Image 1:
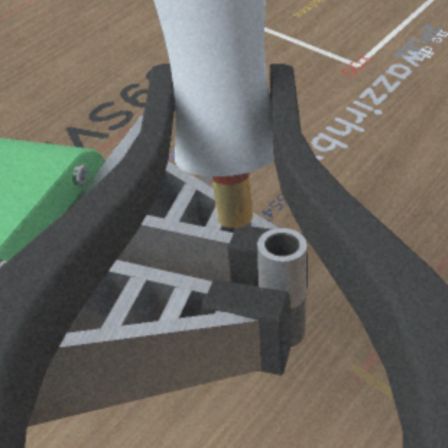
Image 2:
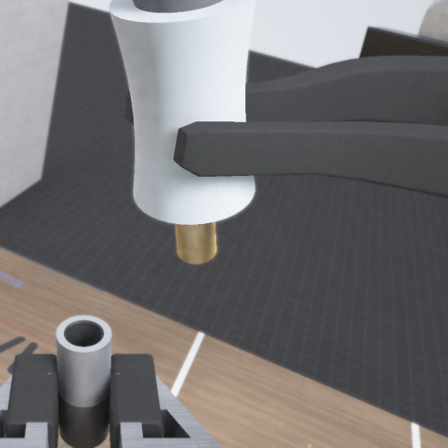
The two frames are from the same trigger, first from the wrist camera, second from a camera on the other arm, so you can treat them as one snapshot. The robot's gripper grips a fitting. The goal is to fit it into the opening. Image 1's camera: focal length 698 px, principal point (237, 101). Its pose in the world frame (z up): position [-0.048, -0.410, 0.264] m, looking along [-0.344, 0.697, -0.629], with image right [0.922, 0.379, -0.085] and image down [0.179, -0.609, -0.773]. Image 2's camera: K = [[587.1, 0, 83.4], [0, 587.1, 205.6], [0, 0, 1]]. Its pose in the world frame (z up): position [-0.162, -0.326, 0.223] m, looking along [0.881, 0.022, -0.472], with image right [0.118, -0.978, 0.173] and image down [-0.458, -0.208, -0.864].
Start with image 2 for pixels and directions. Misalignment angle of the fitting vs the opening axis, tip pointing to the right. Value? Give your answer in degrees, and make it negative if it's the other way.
+8
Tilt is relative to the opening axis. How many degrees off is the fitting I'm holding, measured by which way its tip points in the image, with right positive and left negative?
8°
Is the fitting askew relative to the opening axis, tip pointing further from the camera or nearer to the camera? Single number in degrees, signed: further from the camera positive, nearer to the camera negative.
+7
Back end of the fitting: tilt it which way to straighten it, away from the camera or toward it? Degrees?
Away from the camera, 7°
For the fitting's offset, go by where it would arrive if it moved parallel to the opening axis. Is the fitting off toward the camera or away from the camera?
toward the camera
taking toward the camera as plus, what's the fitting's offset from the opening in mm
+1.8 mm
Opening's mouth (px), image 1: (282, 244)
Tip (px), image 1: (235, 219)
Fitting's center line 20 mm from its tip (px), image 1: (222, 104)
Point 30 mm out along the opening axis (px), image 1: (281, 112)
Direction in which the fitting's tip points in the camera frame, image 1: [0.10, 0.94, 0.33]
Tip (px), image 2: (196, 252)
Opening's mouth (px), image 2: (83, 333)
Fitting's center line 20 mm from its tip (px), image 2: (189, 137)
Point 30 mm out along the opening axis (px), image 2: (83, 178)
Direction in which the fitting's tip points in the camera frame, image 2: [0.15, 0.81, 0.57]
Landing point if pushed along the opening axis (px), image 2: (186, 347)
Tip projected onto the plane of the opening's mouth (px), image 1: (239, 304)
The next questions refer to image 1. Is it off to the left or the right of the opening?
left
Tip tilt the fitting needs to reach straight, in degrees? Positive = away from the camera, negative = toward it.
+10°
